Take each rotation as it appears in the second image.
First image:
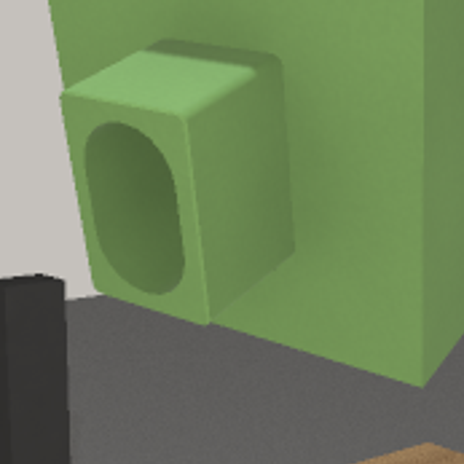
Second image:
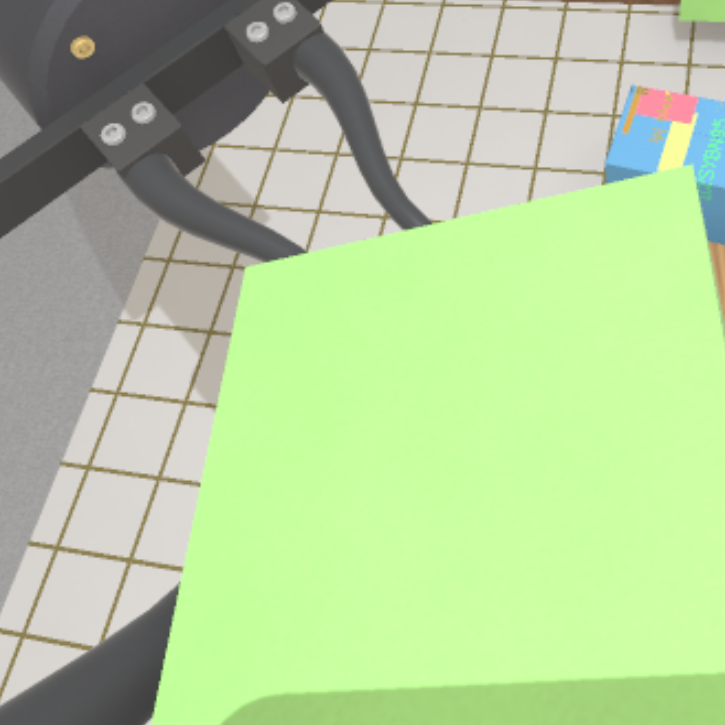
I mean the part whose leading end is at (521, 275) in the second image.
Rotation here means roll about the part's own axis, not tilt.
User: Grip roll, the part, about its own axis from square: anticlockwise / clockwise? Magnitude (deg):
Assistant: 15° anticlockwise
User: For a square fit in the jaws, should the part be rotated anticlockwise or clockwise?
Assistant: clockwise
